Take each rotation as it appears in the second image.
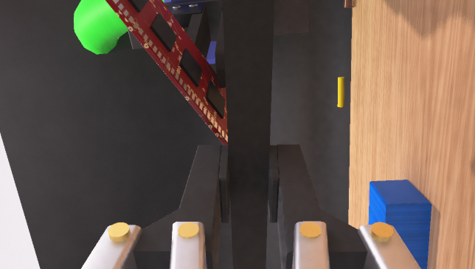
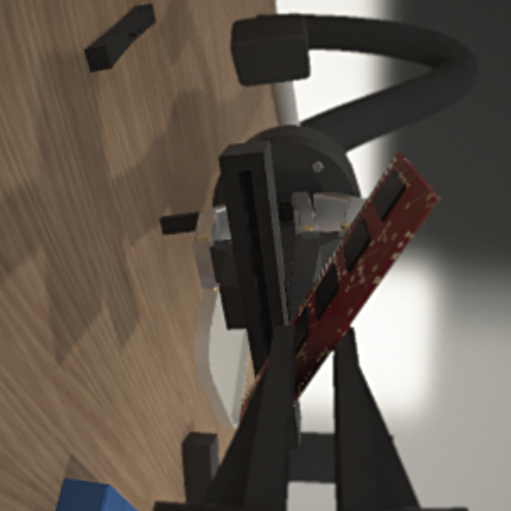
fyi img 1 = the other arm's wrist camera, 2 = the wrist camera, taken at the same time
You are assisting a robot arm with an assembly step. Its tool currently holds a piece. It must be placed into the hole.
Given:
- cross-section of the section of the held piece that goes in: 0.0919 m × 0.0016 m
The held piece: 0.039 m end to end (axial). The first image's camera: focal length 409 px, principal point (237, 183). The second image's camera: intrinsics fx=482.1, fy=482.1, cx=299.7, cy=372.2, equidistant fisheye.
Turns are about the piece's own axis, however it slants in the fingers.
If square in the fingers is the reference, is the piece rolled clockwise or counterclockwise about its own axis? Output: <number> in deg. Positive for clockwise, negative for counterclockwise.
28

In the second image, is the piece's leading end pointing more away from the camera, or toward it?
Away

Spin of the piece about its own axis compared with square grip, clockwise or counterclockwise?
Clockwise
